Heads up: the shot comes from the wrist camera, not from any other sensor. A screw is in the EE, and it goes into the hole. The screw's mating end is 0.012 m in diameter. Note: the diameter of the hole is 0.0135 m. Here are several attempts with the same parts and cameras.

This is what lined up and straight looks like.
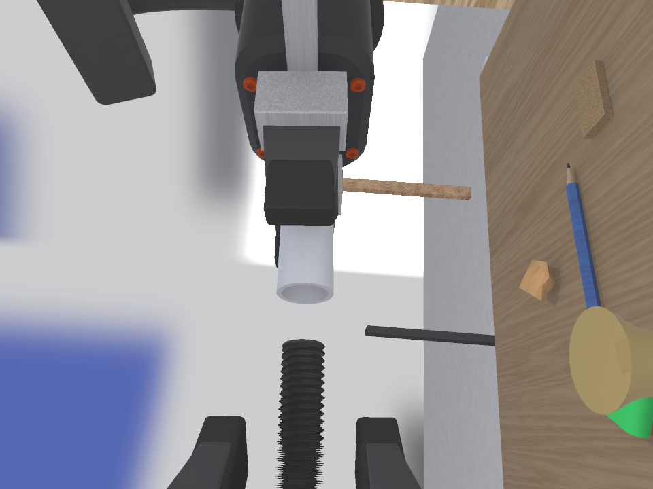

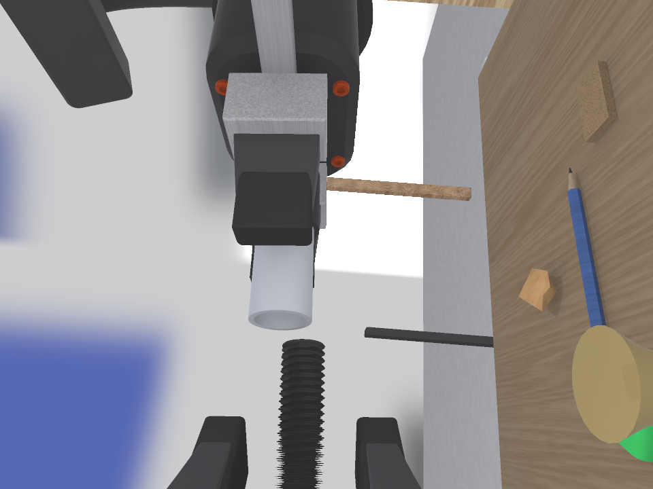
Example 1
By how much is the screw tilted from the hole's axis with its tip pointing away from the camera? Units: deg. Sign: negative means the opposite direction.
0.0
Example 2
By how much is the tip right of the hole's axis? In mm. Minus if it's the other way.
6.5
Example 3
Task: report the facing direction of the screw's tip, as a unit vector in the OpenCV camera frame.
[0.01, -0.88, 0.47]
